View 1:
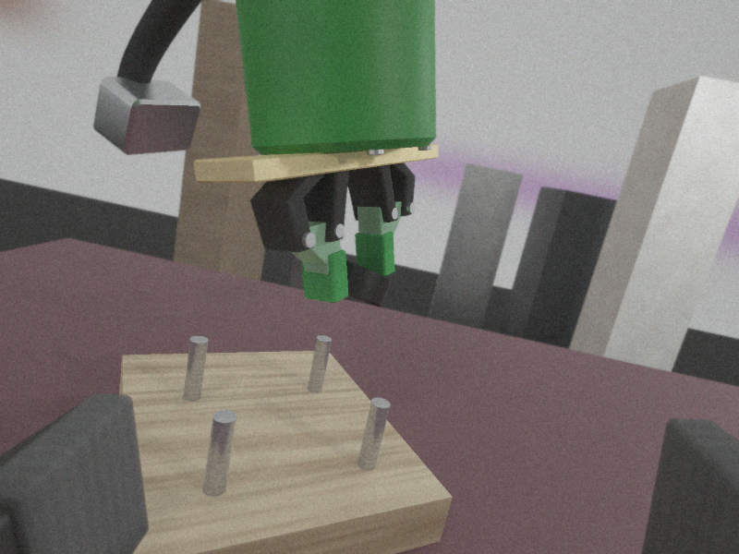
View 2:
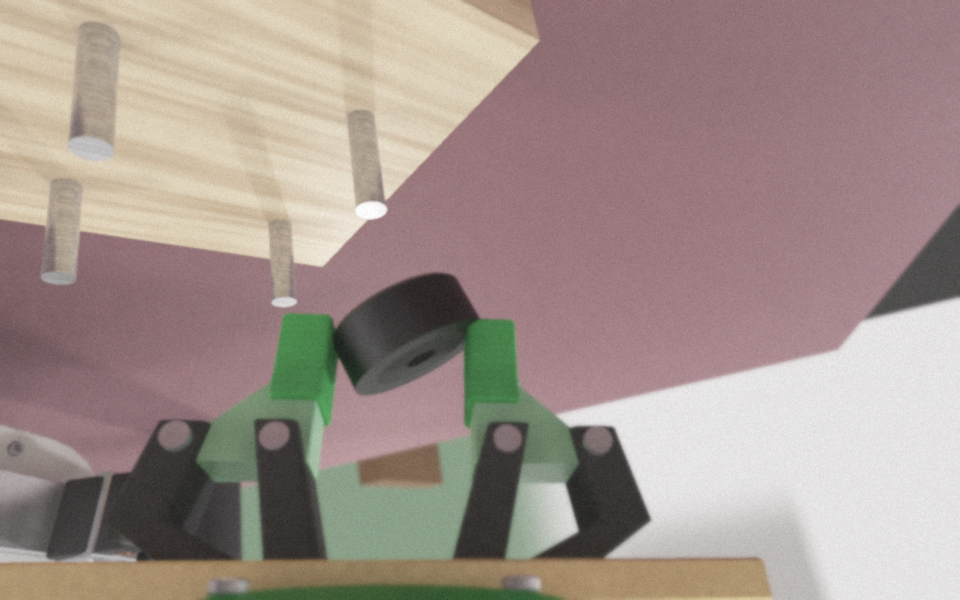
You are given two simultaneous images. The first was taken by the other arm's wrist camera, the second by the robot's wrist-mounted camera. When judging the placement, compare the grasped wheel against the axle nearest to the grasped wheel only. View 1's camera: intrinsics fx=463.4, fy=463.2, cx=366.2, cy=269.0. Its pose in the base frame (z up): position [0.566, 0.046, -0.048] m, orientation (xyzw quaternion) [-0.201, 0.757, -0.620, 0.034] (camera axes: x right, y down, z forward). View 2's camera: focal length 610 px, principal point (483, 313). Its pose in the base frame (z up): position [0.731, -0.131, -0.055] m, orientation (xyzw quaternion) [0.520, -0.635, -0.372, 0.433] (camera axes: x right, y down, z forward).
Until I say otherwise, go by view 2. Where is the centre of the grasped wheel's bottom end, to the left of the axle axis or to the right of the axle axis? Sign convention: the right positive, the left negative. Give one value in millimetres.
2

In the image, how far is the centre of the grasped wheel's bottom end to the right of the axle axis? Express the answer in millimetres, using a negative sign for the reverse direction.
2

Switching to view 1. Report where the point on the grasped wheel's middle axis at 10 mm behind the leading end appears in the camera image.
(357, 270)

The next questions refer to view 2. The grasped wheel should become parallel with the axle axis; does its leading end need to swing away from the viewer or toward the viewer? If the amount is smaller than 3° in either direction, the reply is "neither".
neither

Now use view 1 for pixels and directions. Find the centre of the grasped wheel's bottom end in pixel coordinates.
(347, 294)

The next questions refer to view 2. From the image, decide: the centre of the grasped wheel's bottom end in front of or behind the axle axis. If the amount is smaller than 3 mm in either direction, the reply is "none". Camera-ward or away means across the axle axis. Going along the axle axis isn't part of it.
behind

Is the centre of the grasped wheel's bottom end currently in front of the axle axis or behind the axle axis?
behind

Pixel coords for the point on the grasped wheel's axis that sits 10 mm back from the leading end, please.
(419, 354)

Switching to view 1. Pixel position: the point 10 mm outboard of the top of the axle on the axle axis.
(328, 314)

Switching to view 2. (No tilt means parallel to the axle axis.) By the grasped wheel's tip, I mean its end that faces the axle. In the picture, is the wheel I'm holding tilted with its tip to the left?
Yes

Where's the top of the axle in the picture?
(371, 210)

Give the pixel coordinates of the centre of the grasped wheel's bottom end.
(395, 310)

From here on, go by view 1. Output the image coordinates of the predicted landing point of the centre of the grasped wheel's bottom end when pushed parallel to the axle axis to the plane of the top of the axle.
(338, 342)

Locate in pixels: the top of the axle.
(324, 338)

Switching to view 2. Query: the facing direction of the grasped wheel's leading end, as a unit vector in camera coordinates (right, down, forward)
[-0.49, -0.83, 0.26]

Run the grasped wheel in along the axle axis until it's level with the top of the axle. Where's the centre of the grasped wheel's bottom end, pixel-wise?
(384, 222)

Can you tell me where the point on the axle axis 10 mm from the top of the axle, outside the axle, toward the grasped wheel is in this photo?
(376, 256)

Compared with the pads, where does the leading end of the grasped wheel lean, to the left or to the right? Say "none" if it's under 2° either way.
left
